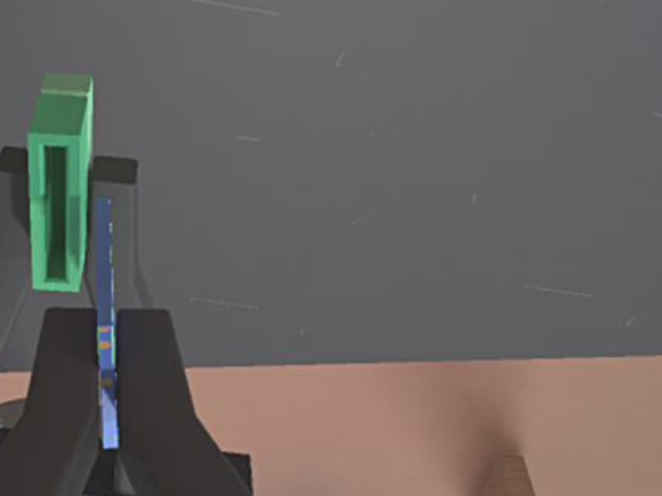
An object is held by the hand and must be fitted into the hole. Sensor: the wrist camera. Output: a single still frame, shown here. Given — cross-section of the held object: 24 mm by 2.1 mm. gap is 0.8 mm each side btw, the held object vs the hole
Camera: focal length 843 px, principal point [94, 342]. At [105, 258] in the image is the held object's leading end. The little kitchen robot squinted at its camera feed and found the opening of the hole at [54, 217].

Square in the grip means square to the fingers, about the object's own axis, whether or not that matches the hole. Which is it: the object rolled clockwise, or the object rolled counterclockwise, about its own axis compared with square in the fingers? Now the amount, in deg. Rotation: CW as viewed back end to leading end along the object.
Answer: 4° counterclockwise

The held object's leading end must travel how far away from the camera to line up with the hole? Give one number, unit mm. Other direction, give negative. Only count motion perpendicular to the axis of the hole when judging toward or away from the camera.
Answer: -6

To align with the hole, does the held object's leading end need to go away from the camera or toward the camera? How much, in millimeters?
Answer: 6 mm toward

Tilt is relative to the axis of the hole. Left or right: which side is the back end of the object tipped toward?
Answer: Right

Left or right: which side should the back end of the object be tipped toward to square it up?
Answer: Left

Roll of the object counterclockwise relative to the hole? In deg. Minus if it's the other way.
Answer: 4

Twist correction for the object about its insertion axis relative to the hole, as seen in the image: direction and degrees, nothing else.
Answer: clockwise 4°
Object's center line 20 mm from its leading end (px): [106, 335]
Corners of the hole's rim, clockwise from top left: [42, 146], [65, 148], [66, 281], [45, 279]
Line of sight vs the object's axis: 36°
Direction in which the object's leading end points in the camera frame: [0.00, -0.66, 0.75]

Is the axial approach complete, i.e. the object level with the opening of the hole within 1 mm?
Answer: Yes
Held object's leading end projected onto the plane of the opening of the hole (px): [105, 256]
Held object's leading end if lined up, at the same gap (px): [54, 219]
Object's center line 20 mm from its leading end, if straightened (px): [95, 334]
